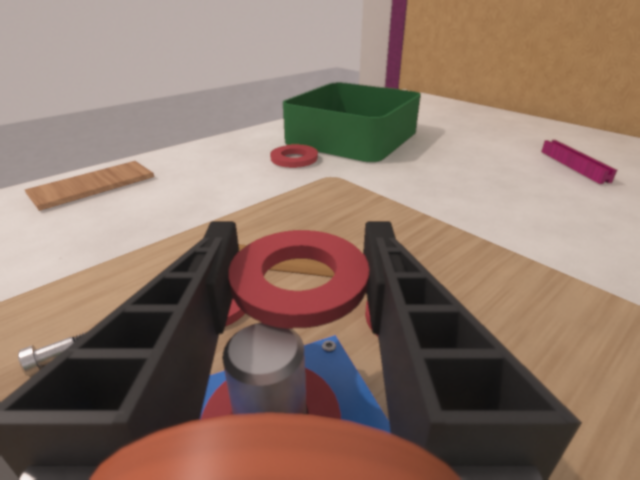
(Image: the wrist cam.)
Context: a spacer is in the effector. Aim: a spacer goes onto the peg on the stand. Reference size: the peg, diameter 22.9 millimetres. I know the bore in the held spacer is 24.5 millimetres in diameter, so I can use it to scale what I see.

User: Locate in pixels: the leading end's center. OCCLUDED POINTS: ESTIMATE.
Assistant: (299, 280)
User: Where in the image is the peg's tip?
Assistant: (263, 346)
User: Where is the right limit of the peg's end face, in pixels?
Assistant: (296, 342)
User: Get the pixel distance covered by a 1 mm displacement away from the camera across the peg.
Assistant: 2.7
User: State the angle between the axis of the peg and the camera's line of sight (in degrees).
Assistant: 43
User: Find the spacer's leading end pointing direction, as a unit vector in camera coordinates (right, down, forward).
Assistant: [0.00, 0.84, 0.54]
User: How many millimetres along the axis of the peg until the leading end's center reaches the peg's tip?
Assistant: 1.3 mm
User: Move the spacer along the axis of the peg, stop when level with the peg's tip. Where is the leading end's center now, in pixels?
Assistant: (299, 283)
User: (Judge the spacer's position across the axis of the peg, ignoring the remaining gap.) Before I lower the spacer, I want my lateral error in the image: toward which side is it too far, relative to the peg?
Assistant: The right.
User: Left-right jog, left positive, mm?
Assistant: 12.3 mm
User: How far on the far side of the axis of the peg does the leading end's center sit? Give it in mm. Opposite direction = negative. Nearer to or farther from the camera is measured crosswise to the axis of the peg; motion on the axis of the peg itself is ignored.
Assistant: 26.2
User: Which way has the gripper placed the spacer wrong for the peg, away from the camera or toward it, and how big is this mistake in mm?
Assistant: Away from the camera, 26.2 mm.
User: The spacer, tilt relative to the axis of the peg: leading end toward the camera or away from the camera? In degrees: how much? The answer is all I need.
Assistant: 0 degrees
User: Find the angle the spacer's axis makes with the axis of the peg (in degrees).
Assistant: 0
